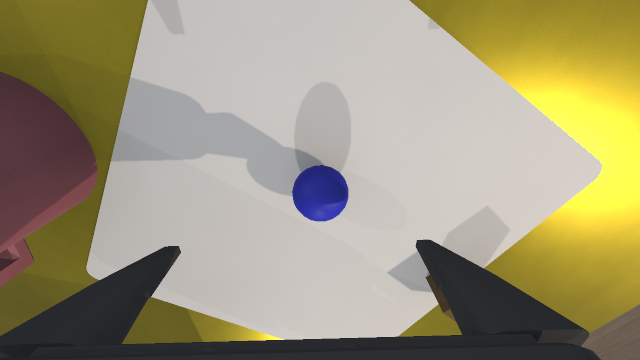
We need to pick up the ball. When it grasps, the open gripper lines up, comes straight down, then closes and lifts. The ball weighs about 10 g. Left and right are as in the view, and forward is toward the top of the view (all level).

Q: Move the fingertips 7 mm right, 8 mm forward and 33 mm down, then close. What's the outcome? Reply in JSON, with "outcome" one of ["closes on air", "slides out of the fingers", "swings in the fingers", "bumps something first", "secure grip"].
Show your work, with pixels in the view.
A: Open fingertips: (218, 196) and (408, 191)
Their height above the table: 19 mm
Way in: clear.
The fingers overlap it by 13 mm from their tips.
Width at the pads: 30 mm
Once gripped, the pads press on it about 10° from head-on.
Weight: about 10 g
Center of mass: (320, 193), 2 mm horizontally from the middle of where it's gripped
The pads can hold that.
Answer: {"outcome": "secure grip"}
